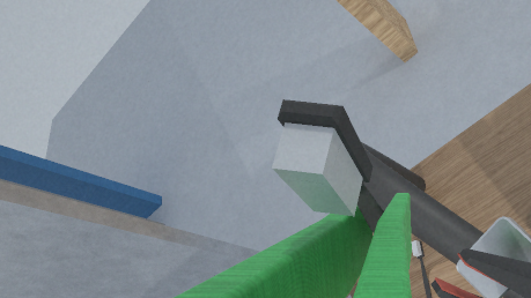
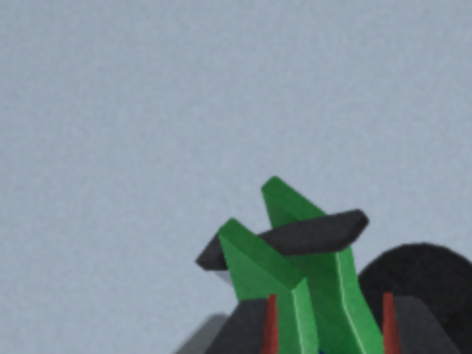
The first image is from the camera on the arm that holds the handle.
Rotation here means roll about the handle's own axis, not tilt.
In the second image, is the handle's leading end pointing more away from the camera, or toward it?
toward
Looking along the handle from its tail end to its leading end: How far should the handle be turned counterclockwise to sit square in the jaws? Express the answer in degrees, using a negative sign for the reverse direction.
8
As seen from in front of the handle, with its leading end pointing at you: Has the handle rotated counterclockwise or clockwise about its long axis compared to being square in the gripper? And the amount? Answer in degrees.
counterclockwise, 8°
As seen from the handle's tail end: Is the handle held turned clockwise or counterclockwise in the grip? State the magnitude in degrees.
clockwise, 8°
